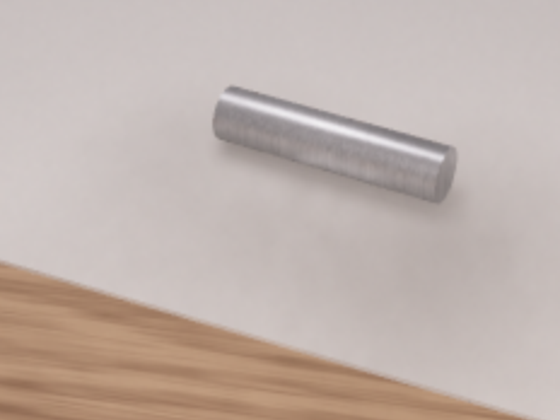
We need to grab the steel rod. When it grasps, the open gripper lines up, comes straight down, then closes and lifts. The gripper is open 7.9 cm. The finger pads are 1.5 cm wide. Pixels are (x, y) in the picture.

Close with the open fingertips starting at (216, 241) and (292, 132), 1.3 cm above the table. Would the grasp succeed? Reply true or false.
false
